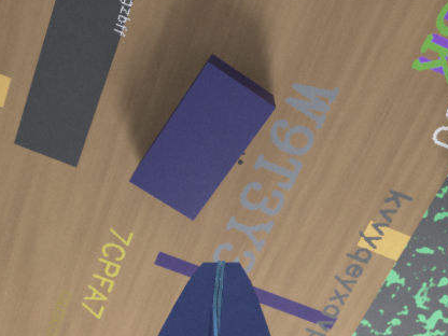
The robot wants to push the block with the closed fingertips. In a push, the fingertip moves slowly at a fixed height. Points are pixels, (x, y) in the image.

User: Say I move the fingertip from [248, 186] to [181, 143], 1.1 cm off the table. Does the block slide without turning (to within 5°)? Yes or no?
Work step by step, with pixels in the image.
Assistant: In the image, it goes mostly left.
The center of mass is at [202, 137].
The push's line passes below the center of mass.
Pushing left, below the center of mass, turns it clockwise.
Answer: No
